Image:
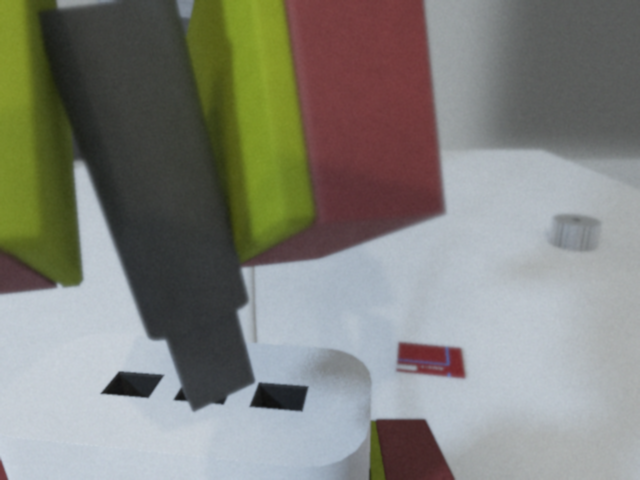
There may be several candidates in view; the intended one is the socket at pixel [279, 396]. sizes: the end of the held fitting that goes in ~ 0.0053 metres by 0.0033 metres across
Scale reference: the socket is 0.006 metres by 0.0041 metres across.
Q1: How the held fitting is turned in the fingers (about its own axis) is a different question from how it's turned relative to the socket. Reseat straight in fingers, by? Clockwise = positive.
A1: +5.7°
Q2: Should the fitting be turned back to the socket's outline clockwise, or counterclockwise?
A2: clockwise
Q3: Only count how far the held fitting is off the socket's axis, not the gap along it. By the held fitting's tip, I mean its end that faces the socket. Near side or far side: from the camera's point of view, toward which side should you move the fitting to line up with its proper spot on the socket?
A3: Far side
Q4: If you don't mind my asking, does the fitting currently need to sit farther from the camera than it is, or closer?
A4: farther
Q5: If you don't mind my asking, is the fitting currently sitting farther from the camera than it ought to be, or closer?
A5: closer
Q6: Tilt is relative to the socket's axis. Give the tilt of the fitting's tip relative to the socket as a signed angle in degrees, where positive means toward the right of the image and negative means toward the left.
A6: +7.6°
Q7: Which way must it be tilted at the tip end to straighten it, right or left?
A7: left
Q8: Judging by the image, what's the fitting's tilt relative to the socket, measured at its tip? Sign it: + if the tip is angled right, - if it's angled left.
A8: 7.6°
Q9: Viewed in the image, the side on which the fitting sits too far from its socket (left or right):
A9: Left
